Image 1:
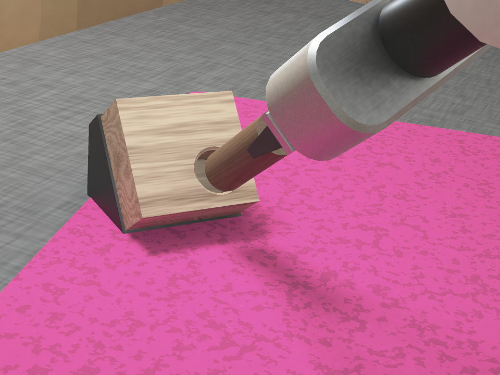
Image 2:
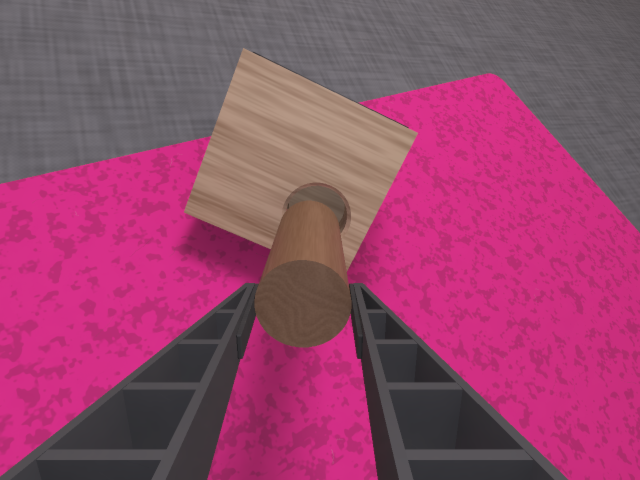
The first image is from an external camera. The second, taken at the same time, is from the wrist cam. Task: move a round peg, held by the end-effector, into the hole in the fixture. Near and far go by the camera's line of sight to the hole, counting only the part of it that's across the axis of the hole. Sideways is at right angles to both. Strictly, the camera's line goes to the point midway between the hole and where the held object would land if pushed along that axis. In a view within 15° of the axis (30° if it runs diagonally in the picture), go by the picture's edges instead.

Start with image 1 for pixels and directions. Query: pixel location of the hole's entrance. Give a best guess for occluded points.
(217, 170)
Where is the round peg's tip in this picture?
(224, 171)
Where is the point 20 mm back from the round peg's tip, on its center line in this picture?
(236, 162)
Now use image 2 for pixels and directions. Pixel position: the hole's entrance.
(316, 217)
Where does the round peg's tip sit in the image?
(309, 230)
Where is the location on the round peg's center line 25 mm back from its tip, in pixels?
(308, 246)
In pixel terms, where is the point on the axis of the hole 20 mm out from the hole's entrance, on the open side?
(316, 227)
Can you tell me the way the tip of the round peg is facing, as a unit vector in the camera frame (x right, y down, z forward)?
[0.00, -0.31, 0.95]
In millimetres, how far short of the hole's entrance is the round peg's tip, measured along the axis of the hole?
13 mm
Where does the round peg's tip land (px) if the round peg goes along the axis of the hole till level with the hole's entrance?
(310, 223)
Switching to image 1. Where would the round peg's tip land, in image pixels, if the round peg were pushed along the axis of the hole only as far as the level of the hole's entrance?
(216, 176)
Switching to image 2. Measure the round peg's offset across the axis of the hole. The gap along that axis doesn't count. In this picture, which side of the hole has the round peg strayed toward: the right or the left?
It has strayed toward the left.
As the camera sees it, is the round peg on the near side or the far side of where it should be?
the far side
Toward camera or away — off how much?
3 mm away from the camera.
